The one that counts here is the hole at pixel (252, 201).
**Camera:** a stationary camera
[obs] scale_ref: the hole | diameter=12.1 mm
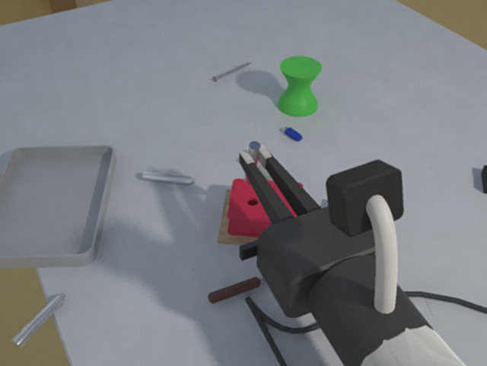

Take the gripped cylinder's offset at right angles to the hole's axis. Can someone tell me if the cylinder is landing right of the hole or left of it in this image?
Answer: It's landing left of it.

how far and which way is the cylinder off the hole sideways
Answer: 3.9 mm left

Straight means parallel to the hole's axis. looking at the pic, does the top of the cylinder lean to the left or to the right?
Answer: right

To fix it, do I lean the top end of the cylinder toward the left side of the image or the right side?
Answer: Left side

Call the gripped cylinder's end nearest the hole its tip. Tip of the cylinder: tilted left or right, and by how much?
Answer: Left by 5°

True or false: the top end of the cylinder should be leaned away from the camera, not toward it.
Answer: True

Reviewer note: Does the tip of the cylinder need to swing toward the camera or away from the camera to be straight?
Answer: The tip needs to swing 11° toward the camera.

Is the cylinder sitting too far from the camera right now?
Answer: Yes

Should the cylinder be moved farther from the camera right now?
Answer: No

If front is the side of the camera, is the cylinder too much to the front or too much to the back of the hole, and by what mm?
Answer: Too much to the back, 8.0 mm.
